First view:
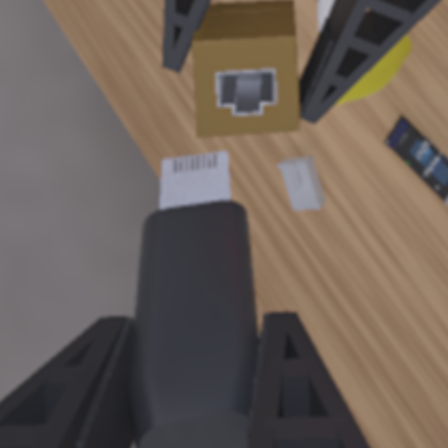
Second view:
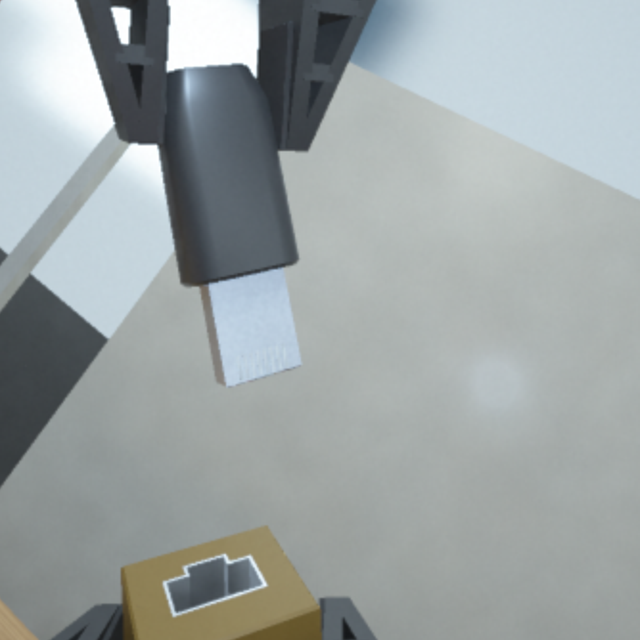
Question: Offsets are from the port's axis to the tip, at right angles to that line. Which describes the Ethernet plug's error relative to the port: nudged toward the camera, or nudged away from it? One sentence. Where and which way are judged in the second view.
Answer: It's nudged away from the camera.
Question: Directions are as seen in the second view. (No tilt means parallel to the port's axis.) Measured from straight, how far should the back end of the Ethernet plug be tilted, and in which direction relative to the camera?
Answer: 7°, toward the camera
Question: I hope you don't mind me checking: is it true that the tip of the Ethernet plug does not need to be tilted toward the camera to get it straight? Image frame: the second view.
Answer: Yes
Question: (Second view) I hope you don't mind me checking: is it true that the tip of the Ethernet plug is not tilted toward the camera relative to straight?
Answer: No
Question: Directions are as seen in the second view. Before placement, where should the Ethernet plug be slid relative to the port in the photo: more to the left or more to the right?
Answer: It should be slid more to the left.
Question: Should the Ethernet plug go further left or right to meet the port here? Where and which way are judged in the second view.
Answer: left
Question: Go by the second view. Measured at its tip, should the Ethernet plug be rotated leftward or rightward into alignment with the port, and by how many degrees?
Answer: Leftward, 8°
